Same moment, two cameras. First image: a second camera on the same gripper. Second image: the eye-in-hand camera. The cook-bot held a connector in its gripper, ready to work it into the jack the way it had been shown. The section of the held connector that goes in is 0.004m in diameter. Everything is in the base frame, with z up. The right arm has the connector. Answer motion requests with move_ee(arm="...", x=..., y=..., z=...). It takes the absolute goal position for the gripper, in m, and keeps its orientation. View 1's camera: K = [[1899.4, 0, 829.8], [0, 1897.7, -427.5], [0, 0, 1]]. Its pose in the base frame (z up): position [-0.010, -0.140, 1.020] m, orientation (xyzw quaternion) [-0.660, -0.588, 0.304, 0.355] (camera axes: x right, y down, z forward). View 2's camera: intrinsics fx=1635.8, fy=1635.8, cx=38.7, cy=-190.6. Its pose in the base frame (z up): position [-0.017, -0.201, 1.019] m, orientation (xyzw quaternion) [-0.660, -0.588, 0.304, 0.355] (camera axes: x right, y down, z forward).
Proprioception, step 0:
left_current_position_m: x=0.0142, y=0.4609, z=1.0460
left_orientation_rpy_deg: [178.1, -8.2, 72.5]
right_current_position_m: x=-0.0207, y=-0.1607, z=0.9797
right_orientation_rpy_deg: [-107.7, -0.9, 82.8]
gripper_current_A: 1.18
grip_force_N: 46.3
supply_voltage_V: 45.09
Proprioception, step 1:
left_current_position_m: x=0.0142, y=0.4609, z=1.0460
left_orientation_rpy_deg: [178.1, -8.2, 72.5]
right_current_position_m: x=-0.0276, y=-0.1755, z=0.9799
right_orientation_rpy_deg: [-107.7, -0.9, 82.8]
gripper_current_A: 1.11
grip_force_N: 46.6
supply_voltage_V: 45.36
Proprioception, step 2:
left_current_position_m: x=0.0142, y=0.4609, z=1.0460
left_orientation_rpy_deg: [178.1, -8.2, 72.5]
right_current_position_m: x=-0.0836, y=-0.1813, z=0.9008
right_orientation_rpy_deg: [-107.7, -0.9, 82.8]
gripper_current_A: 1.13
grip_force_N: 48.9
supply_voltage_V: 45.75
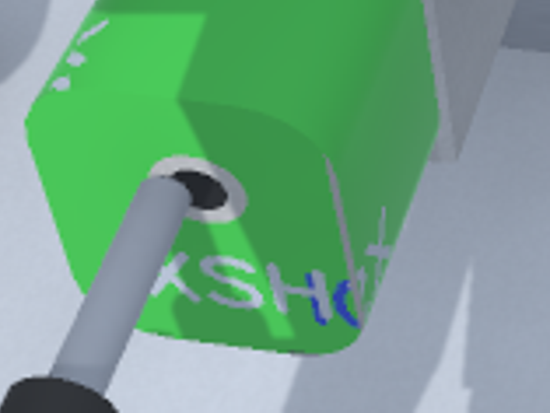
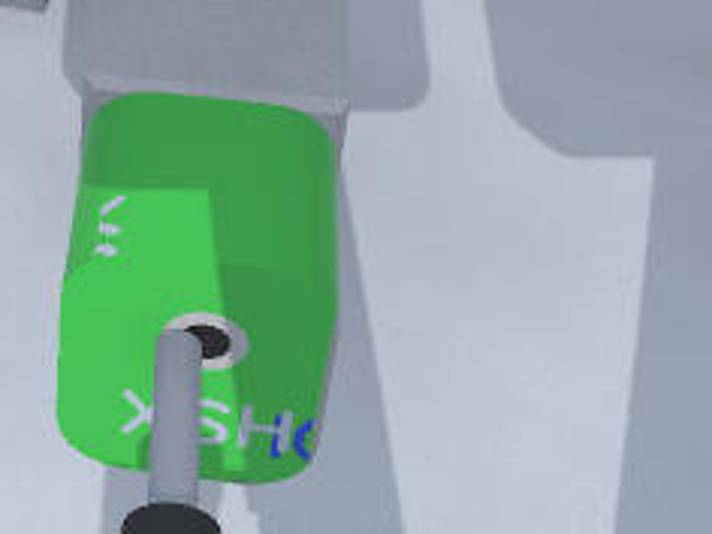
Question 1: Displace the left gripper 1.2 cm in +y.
move_ee(arm="left", x=0.0142, y=0.4729, z=1.0460)

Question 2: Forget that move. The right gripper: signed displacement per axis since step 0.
x=-0.0629, y=-0.0206, z=-0.0789

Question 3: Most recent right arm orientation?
[-107.7, -0.9, 82.8]

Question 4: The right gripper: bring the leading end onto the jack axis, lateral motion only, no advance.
move_ee(arm="right", x=-0.0830, y=-0.1792, z=0.9007)
